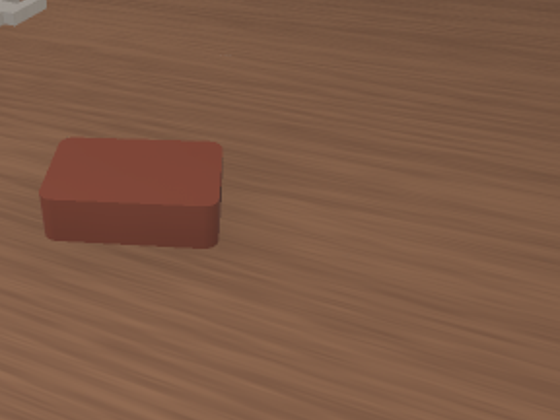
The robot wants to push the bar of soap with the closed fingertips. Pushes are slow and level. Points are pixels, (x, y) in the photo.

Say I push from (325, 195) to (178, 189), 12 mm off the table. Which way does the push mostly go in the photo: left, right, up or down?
left

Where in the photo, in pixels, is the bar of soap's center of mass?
(134, 189)

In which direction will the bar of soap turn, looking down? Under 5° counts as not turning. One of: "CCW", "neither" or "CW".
neither
